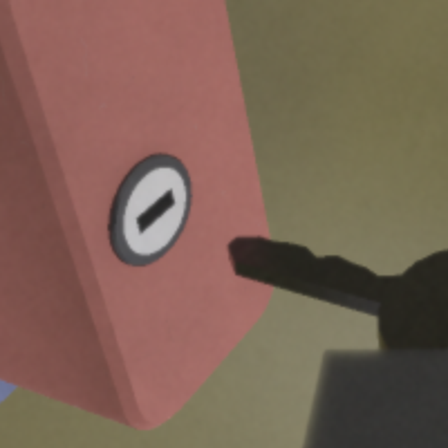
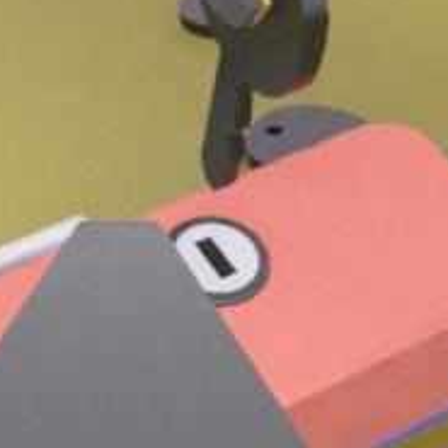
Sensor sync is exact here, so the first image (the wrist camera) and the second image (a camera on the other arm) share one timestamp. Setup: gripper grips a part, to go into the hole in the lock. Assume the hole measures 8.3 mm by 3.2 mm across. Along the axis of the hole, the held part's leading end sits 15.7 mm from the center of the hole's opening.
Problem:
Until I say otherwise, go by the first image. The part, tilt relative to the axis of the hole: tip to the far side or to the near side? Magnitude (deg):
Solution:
Near side, 1 degree

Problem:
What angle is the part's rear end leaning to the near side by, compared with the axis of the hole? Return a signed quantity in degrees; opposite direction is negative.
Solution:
-1

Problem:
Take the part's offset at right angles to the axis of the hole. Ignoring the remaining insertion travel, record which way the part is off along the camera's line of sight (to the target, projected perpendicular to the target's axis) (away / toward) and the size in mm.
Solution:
Toward, 1.1 mm

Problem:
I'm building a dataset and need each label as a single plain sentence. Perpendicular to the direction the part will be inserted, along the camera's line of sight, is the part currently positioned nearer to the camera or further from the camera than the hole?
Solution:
It is positioned nearer to the camera.

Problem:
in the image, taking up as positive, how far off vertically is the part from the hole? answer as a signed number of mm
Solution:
-2.2 mm

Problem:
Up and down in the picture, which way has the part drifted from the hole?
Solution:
Down

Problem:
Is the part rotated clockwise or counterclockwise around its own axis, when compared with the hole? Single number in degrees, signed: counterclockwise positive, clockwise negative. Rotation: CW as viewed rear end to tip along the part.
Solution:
-4

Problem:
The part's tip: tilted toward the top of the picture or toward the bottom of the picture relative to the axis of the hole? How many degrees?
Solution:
0 degrees
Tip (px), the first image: [232, 248]
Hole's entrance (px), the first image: [155, 210]
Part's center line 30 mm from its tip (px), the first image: [415, 300]
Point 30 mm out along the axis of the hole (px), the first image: [324, 257]
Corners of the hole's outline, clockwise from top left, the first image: [135, 218], [171, 187], [175, 203], [140, 235]
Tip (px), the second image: [217, 184]
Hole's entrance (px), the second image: [215, 257]
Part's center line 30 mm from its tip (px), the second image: [246, 44]
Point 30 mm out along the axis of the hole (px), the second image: [244, 129]
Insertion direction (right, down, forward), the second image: [-0.12, 0.62, 0.78]
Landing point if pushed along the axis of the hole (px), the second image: [203, 248]
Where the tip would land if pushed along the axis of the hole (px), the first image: [146, 223]

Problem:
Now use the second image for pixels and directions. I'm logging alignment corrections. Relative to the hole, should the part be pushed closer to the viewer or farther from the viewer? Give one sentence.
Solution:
It should be pushed closer to the viewer.

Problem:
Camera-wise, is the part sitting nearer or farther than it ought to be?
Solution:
farther
